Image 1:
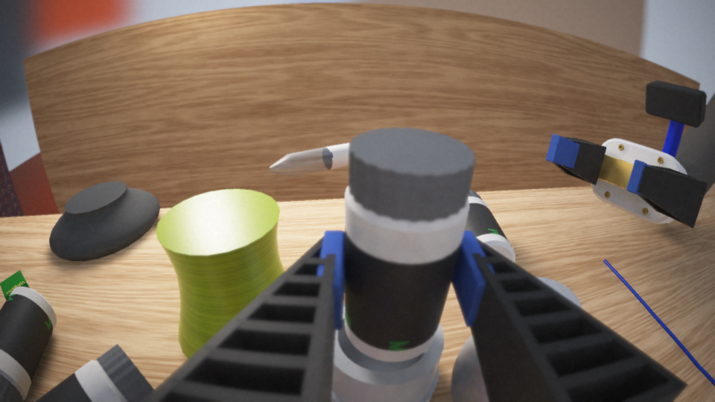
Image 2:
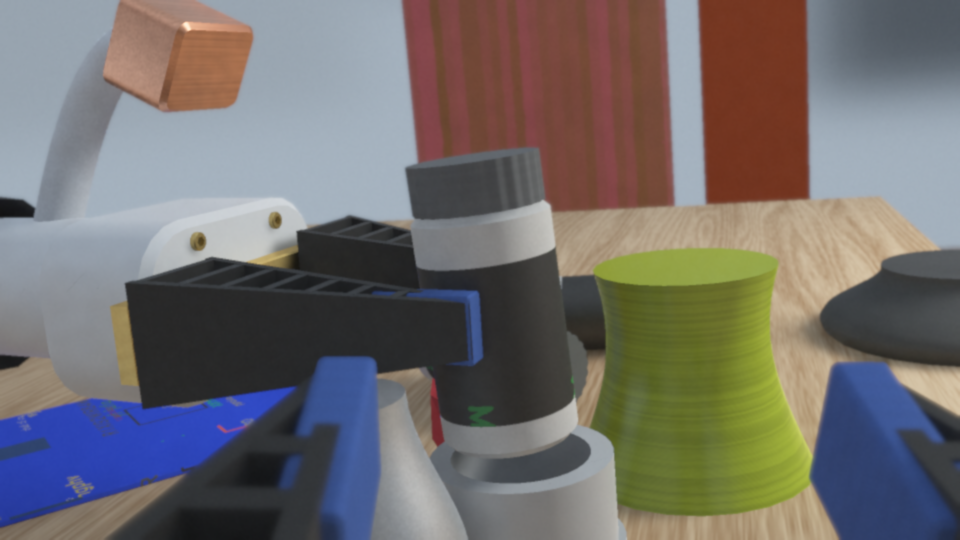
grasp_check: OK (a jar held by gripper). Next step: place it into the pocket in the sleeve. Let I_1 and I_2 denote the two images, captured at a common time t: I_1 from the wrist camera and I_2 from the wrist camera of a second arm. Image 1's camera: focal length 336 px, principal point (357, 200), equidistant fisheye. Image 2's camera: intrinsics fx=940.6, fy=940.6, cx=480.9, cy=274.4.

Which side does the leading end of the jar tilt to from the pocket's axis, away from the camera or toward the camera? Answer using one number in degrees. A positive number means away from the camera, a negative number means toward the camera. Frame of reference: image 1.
3

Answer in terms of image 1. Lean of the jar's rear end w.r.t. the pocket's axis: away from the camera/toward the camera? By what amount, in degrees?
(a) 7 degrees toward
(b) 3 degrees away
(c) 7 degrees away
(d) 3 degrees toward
d

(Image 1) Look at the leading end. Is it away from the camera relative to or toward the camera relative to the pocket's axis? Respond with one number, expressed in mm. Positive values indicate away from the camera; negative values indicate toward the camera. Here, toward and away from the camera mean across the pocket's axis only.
-1

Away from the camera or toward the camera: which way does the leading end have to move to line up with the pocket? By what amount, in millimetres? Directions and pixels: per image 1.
away, 1 mm

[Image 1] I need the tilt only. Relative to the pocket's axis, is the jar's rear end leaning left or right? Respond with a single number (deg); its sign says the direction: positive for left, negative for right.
-1

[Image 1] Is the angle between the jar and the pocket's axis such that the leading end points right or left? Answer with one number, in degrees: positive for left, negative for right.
1
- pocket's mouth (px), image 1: (384, 334)
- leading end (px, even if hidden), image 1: (390, 326)
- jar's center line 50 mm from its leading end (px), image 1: (405, 215)
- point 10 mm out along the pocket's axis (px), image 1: (385, 317)
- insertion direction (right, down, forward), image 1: [-0.01, 0.89, 0.46]
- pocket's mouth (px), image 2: (520, 453)
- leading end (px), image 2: (511, 434)
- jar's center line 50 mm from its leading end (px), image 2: (483, 241)
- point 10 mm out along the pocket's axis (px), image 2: (517, 416)
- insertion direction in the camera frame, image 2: [0.09, 0.98, 0.20]
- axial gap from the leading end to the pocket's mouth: 6 mm
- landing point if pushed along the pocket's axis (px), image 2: (513, 456)
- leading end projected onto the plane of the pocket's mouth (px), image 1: (389, 336)
